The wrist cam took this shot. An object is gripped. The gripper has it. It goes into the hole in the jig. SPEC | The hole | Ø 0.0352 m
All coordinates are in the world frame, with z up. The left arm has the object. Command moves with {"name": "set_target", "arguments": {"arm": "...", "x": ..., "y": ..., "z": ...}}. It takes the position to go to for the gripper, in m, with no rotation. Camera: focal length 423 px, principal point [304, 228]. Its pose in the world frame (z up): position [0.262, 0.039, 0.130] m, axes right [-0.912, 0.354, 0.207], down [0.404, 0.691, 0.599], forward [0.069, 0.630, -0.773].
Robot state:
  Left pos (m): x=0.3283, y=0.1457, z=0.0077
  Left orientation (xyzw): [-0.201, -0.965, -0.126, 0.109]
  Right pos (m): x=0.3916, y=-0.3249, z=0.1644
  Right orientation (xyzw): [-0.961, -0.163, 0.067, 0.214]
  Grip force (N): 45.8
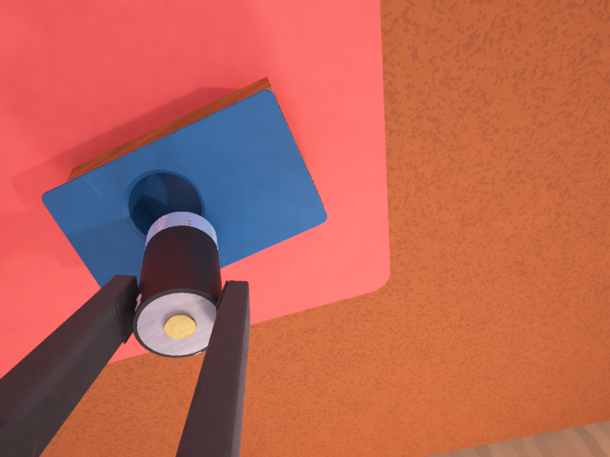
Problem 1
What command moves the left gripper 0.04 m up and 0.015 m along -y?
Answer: {"name": "set_target", "arguments": {"arm": "left", "x": 0.3283, "y": 0.1307, "z": 0.0477}}

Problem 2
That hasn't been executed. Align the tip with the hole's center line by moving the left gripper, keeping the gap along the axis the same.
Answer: {"name": "set_target", "arguments": {"arm": "left", "x": 0.3297, "y": 0.1296, "z": 0.0015}}
